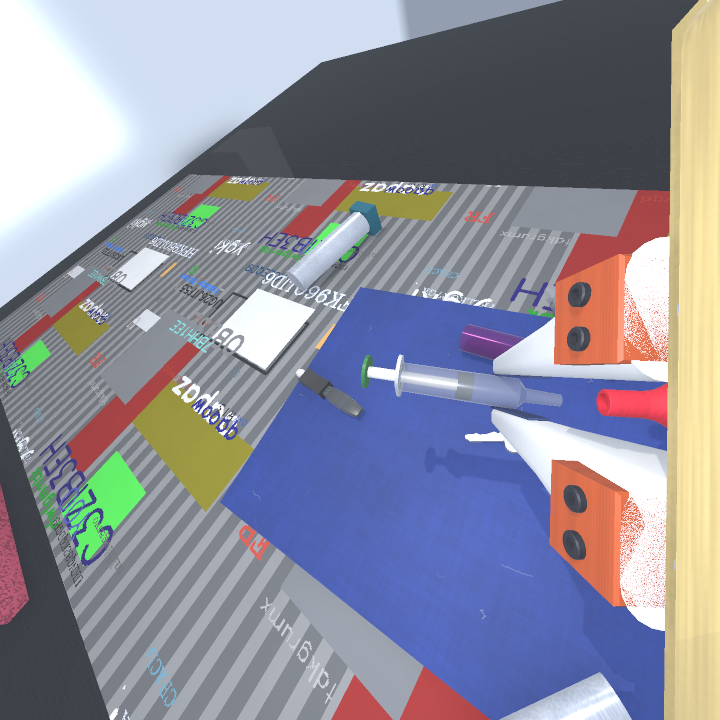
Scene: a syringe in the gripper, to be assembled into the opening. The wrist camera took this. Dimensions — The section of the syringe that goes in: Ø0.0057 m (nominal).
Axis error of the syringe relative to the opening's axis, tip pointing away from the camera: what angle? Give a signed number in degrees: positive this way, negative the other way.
-1

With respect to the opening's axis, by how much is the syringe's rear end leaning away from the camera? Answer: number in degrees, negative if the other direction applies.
1

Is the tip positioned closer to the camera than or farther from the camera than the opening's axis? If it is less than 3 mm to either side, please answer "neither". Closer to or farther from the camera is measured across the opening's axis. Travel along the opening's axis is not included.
closer

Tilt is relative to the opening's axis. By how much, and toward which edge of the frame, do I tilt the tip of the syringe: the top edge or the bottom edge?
6° toward the top edge

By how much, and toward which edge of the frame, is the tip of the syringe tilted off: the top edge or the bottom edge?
6° toward the bottom edge

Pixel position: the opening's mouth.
x=603, y=402

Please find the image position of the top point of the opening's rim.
x=602, y=393

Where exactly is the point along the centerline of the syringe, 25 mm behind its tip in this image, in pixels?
x=492, y=390

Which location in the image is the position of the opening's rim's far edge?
x=598, y=402

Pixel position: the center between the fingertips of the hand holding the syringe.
x=499, y=391

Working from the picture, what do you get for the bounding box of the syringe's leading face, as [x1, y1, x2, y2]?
[557, 394, 562, 406]

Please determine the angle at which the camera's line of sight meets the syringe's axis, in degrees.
70

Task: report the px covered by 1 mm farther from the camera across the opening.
1.3

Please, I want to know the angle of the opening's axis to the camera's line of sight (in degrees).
64

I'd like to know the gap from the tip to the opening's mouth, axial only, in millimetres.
20.0

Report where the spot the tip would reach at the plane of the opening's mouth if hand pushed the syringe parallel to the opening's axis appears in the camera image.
x=619, y=403
